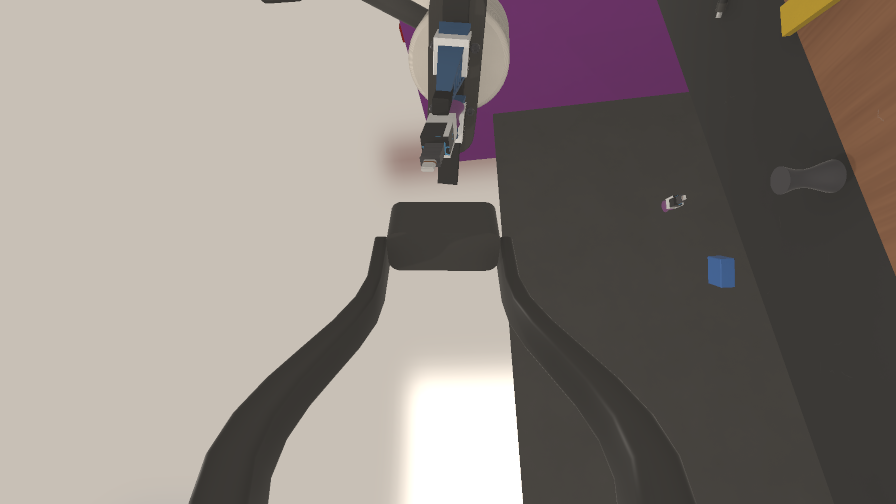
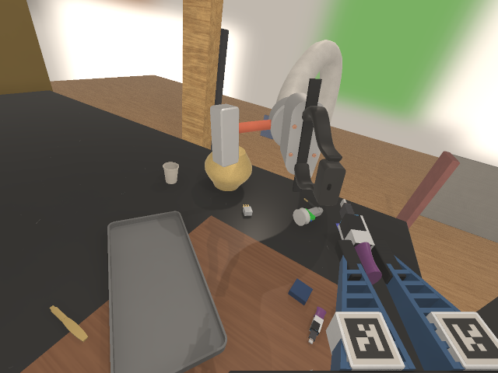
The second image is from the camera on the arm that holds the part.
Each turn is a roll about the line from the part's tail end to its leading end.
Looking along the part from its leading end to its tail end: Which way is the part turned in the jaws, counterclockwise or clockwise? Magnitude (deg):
Counterclockwise, 7°
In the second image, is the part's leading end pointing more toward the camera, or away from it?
Away
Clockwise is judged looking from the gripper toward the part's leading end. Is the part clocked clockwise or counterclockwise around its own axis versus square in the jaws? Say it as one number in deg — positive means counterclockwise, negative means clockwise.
-7
